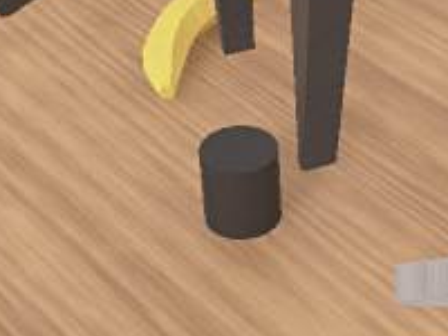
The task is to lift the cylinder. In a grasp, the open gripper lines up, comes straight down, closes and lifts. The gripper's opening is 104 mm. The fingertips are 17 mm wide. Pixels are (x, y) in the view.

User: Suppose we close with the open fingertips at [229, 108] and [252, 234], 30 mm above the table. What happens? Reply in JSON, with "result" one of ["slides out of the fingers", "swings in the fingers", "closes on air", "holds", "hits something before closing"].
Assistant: {"result": "holds"}
